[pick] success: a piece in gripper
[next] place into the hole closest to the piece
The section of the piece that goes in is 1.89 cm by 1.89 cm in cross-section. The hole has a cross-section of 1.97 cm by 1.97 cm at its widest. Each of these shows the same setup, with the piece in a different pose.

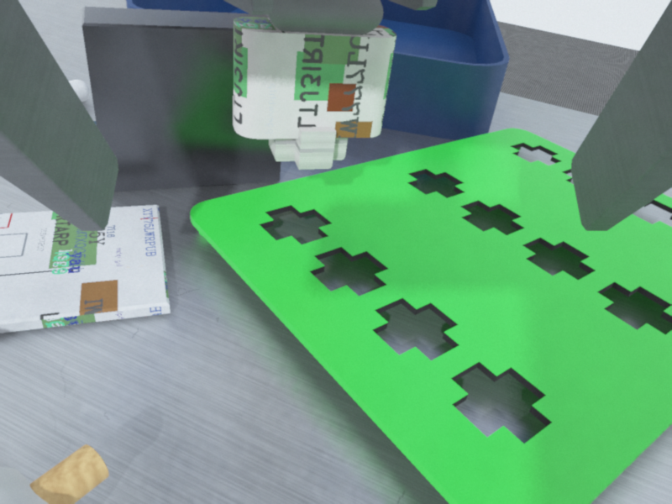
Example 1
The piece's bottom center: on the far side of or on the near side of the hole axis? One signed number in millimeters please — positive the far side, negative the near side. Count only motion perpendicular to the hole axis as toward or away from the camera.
-1.7
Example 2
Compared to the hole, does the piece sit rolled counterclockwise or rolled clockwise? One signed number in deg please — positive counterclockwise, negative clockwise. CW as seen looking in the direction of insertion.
-21
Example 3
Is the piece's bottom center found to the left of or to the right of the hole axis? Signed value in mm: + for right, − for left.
1.3
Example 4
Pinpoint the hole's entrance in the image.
[296, 223]
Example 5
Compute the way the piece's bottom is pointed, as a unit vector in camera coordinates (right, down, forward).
[-0.12, 0.81, 0.57]

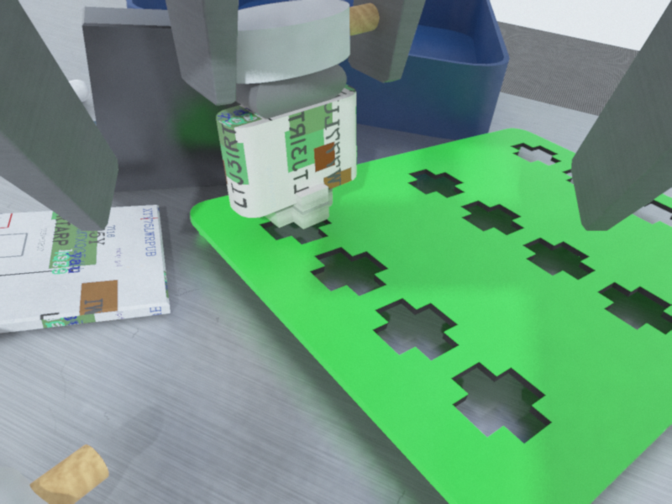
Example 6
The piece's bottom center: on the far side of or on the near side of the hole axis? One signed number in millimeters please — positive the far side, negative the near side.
0.0
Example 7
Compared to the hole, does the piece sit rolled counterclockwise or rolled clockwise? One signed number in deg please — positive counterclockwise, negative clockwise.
0
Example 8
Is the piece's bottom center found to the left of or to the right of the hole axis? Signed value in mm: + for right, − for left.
0.1
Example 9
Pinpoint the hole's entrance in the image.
[296, 223]
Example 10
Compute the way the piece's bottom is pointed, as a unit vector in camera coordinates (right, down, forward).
[0.02, 0.80, 0.60]
